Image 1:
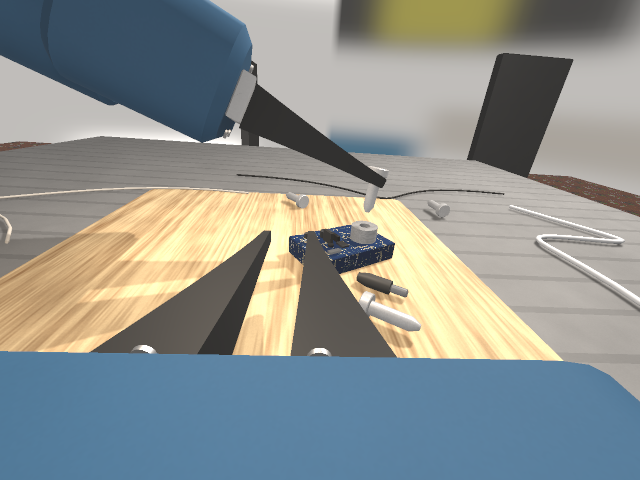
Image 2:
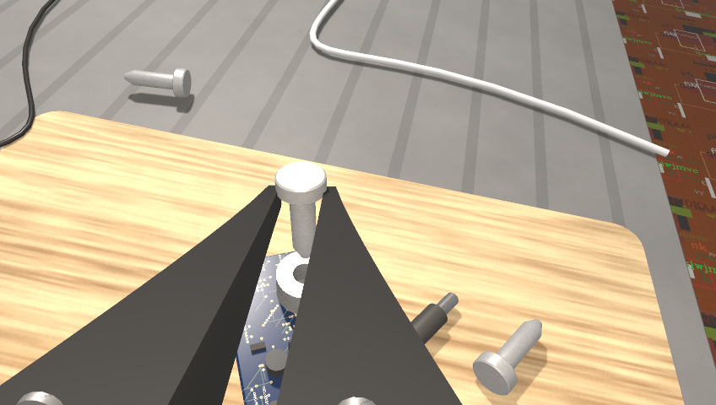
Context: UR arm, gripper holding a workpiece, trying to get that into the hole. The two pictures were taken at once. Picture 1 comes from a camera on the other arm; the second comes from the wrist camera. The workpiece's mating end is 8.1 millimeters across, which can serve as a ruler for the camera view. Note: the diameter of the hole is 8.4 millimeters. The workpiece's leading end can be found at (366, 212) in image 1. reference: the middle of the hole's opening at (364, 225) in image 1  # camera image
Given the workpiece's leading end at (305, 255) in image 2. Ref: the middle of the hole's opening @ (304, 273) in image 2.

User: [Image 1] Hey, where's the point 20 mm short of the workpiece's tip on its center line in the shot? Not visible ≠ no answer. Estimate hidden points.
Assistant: (373, 186)
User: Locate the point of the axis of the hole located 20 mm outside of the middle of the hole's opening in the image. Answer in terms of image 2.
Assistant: (306, 239)
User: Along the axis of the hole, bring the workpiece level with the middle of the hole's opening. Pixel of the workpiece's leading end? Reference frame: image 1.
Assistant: (364, 225)
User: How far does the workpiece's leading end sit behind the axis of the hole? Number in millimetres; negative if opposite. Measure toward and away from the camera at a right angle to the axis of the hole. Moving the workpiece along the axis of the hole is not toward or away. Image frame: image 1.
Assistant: 0.0
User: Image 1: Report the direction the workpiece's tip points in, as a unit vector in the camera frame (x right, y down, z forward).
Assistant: [-0.21, 0.93, 0.31]
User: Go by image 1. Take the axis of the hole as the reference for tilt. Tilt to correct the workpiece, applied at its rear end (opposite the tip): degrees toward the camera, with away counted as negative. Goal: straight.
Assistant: 9°
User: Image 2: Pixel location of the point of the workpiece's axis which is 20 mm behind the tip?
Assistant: (302, 209)
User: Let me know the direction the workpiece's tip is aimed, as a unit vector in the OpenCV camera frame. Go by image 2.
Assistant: [-0.02, 0.78, 0.62]
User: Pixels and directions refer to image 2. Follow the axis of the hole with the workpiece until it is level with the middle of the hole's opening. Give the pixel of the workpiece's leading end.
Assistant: (304, 273)
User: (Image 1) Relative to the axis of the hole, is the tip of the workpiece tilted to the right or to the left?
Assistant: left
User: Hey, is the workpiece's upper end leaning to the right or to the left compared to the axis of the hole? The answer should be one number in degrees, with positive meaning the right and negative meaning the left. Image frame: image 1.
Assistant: 6
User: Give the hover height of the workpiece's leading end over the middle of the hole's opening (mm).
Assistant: 11.1
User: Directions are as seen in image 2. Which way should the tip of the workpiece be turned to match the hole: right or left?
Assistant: Left
